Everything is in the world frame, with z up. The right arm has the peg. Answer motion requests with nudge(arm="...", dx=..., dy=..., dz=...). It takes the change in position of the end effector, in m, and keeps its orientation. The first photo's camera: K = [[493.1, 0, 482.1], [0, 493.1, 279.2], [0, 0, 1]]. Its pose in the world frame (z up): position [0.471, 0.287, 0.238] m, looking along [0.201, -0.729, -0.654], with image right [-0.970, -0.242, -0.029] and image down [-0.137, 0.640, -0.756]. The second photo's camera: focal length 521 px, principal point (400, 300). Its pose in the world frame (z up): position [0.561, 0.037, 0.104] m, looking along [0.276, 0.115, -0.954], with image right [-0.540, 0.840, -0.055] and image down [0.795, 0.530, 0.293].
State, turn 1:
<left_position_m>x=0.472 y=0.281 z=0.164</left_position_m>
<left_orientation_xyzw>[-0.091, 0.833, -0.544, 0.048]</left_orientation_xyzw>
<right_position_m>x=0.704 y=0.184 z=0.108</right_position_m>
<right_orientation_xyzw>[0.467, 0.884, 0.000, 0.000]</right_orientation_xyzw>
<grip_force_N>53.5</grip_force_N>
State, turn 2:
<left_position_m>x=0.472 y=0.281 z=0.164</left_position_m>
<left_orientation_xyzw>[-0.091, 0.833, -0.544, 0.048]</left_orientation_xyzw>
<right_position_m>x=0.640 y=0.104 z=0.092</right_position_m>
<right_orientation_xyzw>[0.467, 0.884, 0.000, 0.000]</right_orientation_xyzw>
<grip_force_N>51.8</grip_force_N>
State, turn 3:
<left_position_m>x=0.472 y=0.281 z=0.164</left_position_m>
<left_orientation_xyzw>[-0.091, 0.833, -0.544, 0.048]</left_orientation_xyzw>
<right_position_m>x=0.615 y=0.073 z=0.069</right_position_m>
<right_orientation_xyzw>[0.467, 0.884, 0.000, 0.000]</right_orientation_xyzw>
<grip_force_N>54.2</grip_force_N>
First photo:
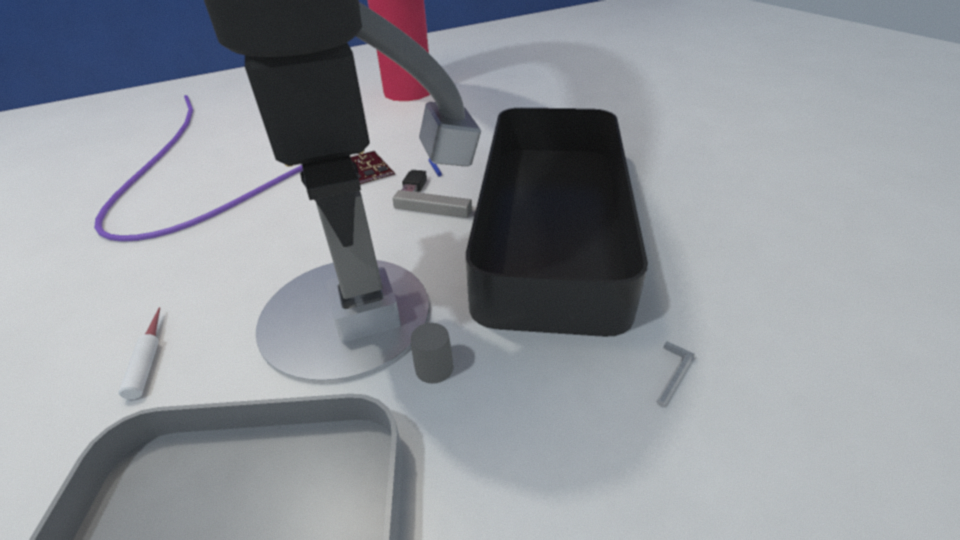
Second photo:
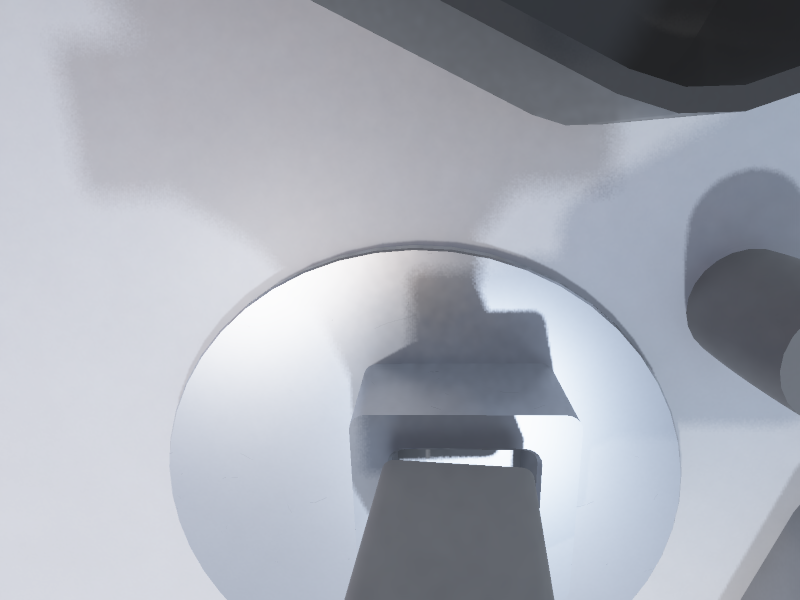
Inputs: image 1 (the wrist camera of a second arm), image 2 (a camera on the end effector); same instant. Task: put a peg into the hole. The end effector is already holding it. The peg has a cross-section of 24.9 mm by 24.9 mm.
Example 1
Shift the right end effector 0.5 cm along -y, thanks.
nudge(arm="right", dx=0.000, dy=-0.005, dz=0.000)
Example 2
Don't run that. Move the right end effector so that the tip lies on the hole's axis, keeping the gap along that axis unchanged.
nudge(arm="right", dx=0.000, dy=0.002, dz=0.000)
